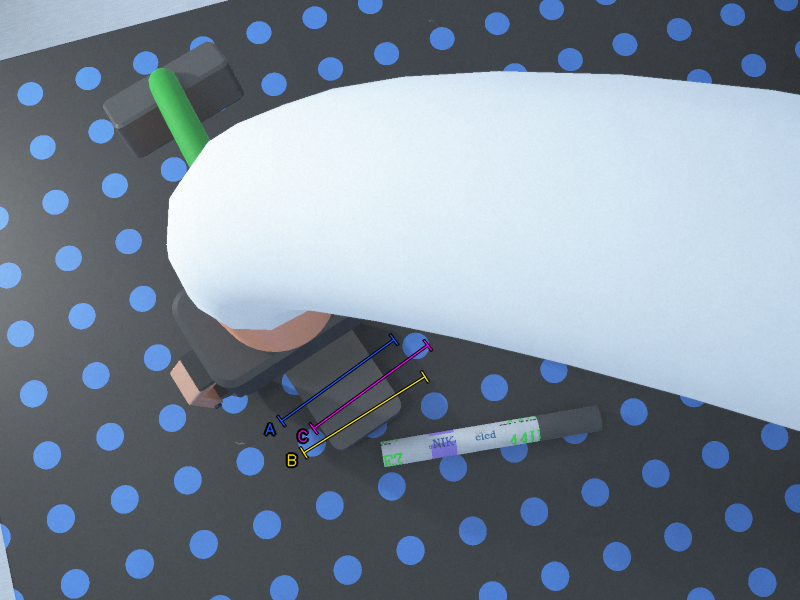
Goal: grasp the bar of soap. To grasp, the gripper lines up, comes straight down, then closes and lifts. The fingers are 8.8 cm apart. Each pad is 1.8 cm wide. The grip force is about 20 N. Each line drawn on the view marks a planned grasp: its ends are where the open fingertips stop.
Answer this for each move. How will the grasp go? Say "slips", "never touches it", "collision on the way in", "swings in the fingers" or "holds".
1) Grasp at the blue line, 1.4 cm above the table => holds
